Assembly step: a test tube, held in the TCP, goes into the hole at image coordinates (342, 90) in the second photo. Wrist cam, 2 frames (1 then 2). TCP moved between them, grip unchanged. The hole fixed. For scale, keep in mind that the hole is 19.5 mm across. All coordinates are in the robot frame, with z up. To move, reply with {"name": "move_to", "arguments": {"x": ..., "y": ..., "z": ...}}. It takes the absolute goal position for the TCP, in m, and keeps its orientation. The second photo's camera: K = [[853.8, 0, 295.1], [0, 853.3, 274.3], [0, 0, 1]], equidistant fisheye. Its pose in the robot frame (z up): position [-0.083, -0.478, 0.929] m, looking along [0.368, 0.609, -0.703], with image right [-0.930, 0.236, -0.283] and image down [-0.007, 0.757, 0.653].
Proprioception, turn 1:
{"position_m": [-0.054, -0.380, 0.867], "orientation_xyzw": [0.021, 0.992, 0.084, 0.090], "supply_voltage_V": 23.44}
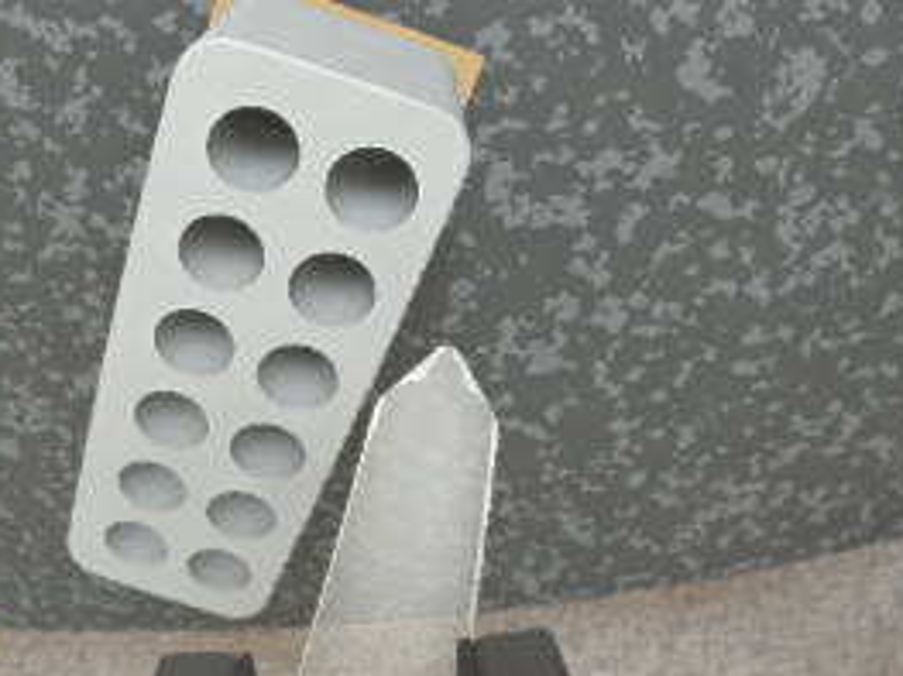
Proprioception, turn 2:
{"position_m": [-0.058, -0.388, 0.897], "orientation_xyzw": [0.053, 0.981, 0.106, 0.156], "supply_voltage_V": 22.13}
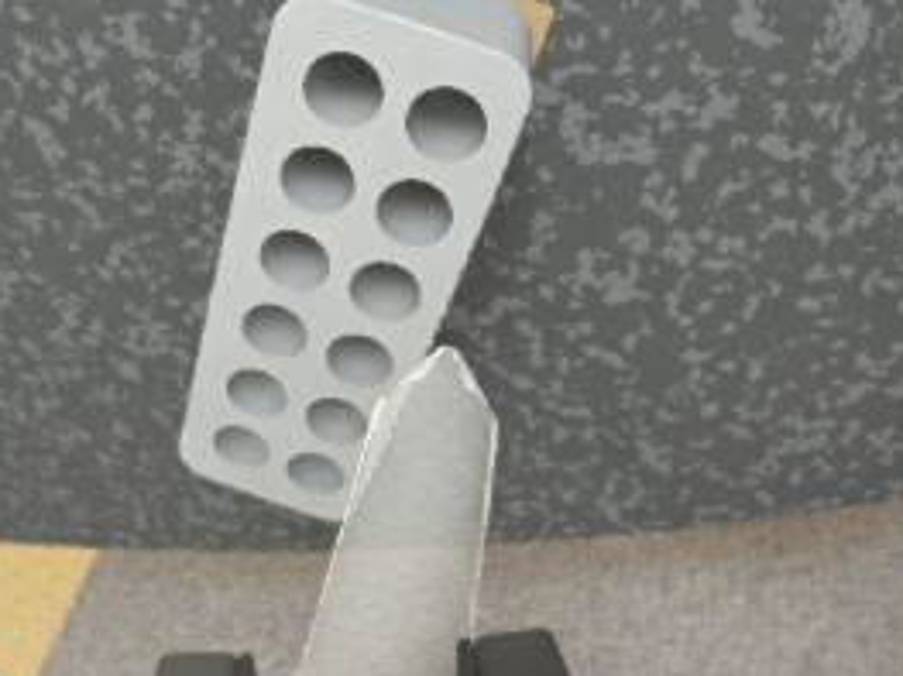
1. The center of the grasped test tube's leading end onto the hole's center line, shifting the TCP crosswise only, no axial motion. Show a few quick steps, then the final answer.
Now at [-0.058, -0.388, 0.897]
Move by [0.030, -0.021, -0.001]
x: -0.058 + 0.030 = -0.028
y: -0.388 - 0.021 = -0.409
z: 0.897 - 0.001 = 0.896
So: {"name": "move_to", "arguments": {"x": -0.028, "y": -0.409, "z": 0.896}}
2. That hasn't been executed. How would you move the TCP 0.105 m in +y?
{"name": "move_to", "arguments": {"x": -0.058, "y": -0.283, "z": 0.897}}
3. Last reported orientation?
[0.053, 0.981, 0.106, 0.156]
